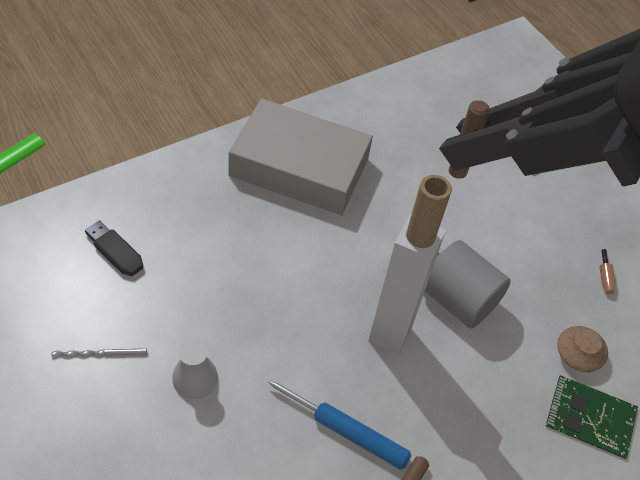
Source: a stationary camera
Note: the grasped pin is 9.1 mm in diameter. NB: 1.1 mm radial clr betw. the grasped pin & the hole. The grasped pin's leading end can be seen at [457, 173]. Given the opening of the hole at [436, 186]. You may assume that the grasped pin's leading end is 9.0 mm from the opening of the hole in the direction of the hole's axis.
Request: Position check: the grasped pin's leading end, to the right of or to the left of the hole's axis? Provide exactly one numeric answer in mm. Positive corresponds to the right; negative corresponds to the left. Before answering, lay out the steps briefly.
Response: Lower end at [457, 173], hole at [436, 186]
Gap along the axis ≈ 9.0 mm
Pushed straight in, it lands at [453, 185]
Its miss has a component of 15.8 px to the right
Scale that way ≈ 2.07 px/mm
Offset = 15.8 / 2.07 = 7.6 mm
=> 7.6
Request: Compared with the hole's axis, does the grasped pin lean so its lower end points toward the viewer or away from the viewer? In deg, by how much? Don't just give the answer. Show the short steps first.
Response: Lower end at [457, 173]
30 mm back along its center line: [471, 130]
If it were straight, that would be at [471, 130]
The difference has a component of 0.2 px away from the viewer
At about 1.59 px/mm, that's 0.2 / 1.59 = 0.1 mm
Its rear end leans asin(0.1 / 30) = 0° that way
=> 0 deg
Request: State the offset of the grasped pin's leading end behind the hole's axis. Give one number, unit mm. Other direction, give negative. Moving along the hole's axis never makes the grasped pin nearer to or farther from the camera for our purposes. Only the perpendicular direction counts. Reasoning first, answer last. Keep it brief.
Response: Lower end at [457, 173], hole at [436, 186]
Gap along the axis ≈ 9.0 mm
Pushed straight in, it lands at [453, 185]
Its miss has a component of 6.6 px away from the viewer
Scale that way ≈ 1.56 px/mm
Offset = 6.6 / 1.56 = 4.2 mm
=> 4.2
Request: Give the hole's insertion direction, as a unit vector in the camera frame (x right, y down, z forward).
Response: [-0.08, 0.58, 0.81]
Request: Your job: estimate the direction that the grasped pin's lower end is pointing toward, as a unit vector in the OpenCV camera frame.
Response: [-0.09, 0.58, 0.81]
